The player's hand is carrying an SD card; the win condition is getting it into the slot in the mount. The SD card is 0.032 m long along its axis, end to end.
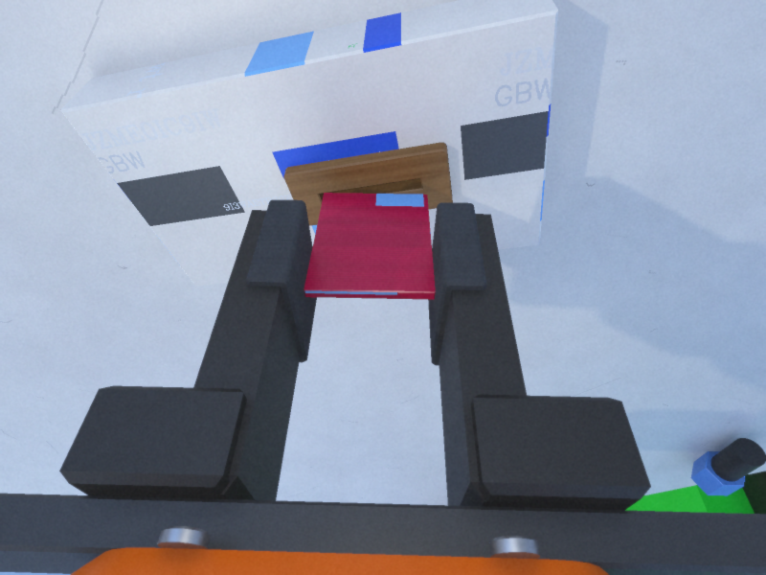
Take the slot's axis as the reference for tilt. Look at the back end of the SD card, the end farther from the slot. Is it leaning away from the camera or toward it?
Toward it
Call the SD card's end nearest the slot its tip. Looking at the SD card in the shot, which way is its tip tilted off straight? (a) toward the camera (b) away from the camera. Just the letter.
b
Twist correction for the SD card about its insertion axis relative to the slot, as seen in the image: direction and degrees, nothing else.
counterclockwise 11°
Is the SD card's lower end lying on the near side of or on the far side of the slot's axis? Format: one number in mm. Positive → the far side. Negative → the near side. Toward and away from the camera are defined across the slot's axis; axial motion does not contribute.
-1
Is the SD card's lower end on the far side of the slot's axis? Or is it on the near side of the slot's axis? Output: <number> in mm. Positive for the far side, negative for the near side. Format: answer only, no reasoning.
-1
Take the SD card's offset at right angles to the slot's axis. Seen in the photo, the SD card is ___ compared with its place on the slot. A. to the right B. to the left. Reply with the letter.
A
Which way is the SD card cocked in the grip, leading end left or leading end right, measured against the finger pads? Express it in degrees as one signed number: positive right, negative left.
0
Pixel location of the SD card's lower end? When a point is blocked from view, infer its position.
[375, 196]
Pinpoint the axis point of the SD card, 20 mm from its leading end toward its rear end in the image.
[372, 252]
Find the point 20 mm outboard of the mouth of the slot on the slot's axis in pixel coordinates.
[365, 250]
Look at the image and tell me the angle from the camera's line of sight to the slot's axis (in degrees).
37 deg
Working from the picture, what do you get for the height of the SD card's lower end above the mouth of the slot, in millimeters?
3 mm
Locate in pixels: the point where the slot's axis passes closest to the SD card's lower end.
[369, 198]
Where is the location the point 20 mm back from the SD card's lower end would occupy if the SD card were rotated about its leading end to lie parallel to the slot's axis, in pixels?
[372, 257]
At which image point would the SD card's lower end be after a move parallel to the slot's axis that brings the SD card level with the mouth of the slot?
[376, 189]
